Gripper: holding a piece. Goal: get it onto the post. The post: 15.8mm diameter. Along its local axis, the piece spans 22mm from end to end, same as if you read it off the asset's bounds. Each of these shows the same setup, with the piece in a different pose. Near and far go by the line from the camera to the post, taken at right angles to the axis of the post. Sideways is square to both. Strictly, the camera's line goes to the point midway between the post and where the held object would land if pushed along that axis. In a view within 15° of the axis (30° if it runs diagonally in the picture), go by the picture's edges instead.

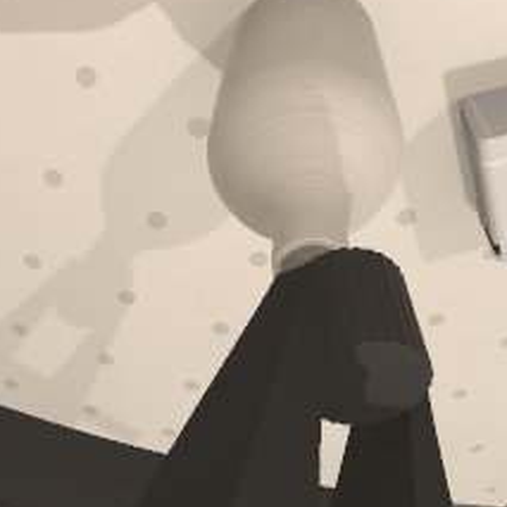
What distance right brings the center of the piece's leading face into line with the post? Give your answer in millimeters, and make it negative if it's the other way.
-6.1

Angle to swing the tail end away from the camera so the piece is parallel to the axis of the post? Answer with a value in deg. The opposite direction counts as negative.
-1

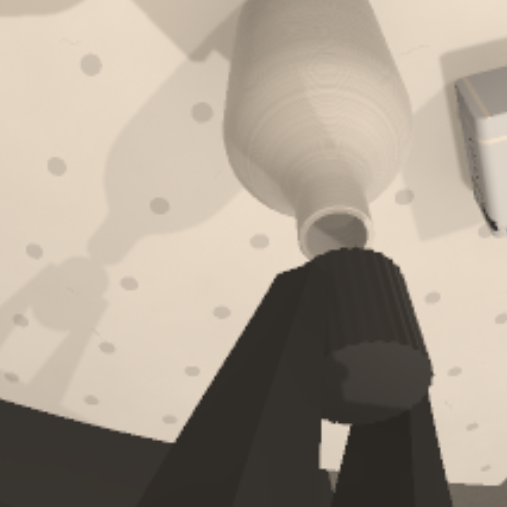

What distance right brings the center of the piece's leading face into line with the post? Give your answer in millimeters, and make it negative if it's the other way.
0.1

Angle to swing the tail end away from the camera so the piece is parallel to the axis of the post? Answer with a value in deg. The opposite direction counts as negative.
0

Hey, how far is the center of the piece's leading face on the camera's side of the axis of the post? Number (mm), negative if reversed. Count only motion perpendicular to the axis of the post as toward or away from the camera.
-0.1

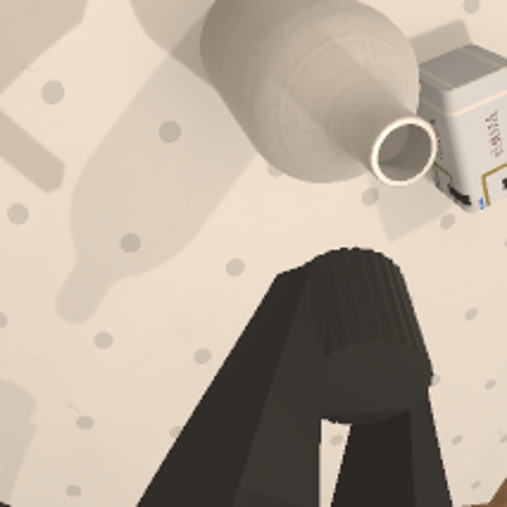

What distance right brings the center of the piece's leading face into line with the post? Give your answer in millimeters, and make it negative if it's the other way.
27.2

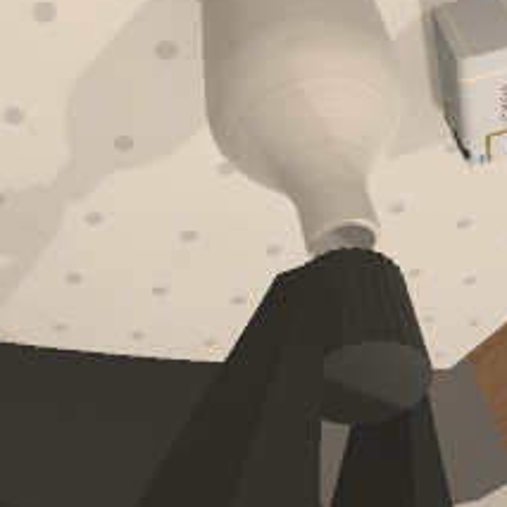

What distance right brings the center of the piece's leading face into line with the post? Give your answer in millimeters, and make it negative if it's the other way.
2.3

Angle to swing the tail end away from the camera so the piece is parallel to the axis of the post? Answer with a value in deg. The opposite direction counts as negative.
15

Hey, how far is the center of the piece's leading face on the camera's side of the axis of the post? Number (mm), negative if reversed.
4.3

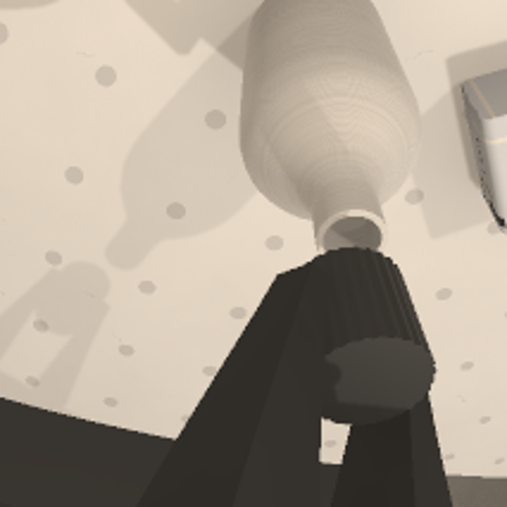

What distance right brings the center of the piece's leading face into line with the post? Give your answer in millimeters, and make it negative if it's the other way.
3.4

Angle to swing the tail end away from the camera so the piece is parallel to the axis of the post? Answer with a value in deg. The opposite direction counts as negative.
1

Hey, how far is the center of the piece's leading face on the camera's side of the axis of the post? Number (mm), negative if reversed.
4.9

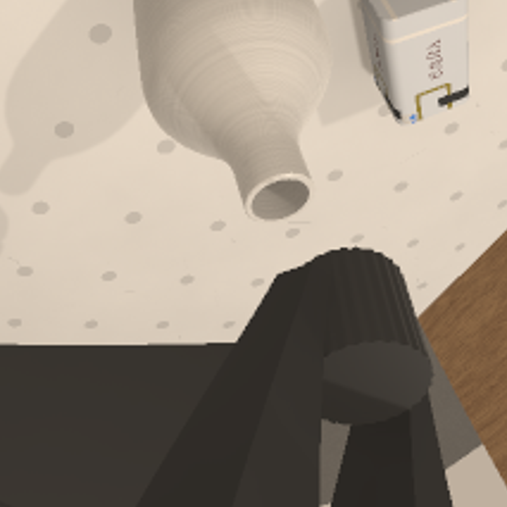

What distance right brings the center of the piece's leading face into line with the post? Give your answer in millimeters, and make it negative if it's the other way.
-5.5

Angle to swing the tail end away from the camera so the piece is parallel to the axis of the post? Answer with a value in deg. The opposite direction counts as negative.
19

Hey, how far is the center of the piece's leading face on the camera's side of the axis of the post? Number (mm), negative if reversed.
3.2

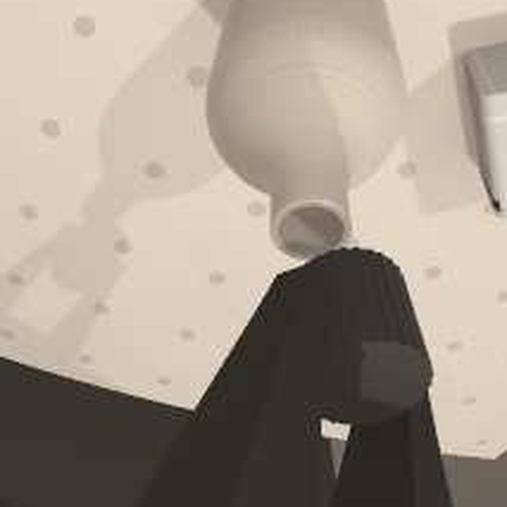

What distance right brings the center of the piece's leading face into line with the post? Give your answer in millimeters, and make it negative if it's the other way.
-5.6

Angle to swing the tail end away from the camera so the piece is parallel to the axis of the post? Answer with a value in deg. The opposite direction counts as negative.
4

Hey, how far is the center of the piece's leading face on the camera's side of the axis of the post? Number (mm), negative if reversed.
-5.6

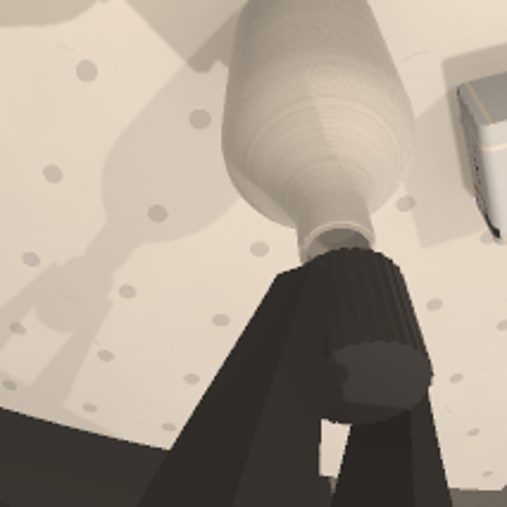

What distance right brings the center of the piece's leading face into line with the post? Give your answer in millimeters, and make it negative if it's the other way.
0.0

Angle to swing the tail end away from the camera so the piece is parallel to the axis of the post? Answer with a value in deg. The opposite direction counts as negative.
0

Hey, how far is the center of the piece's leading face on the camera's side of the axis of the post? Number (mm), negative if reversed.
0.0
